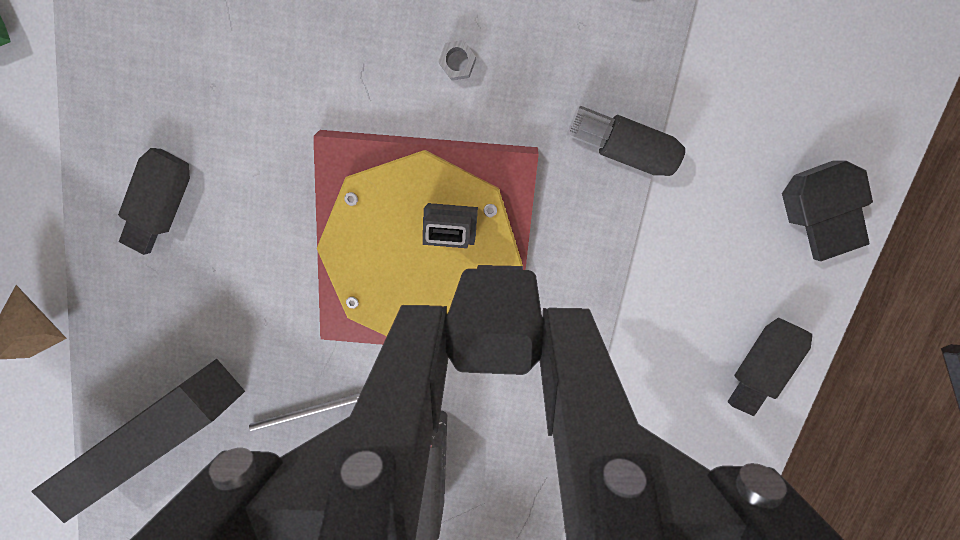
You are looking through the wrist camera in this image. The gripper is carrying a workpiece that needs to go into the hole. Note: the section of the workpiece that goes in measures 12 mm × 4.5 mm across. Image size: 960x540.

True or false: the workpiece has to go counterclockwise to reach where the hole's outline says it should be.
False.
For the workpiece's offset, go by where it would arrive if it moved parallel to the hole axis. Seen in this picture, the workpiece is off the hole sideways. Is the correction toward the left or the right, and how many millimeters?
Toward the left, 19.5 mm
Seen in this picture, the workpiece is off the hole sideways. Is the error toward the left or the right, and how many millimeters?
Toward the right, 19.5 mm
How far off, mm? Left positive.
-19.5 mm
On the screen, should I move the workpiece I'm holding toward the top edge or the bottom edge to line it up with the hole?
bottom
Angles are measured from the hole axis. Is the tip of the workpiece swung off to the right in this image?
Yes.
